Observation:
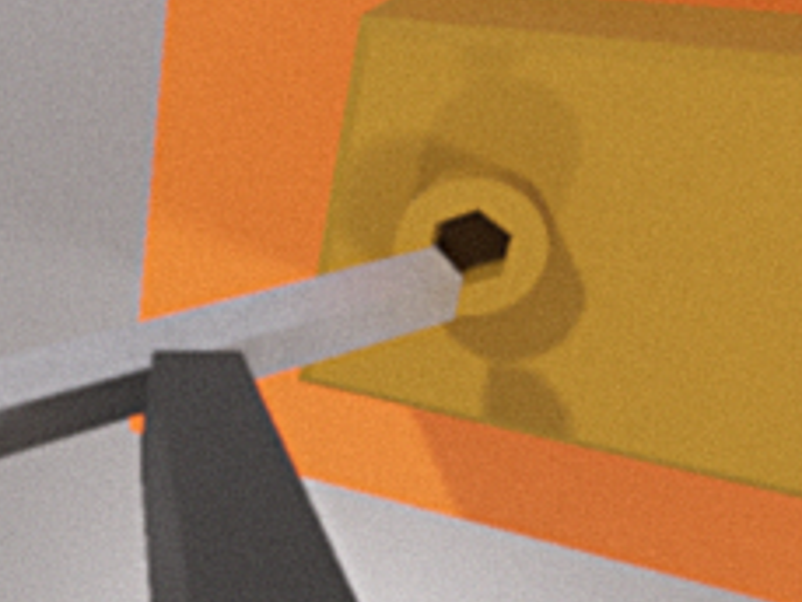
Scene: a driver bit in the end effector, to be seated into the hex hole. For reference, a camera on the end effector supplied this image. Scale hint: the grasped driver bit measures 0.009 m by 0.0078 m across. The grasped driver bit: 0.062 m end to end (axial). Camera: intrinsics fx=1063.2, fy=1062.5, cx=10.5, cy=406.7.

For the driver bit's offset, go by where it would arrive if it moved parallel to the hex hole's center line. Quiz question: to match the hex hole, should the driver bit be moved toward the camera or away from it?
Toward it
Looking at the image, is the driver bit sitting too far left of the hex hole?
Yes
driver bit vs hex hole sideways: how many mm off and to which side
2.0 mm, left
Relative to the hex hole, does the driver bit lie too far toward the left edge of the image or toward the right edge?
It lies too far toward the left edge.
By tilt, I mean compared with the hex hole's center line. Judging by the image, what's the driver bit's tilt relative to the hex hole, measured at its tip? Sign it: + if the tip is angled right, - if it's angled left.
29.5°
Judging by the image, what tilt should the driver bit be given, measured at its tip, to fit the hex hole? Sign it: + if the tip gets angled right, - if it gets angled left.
-29.5°
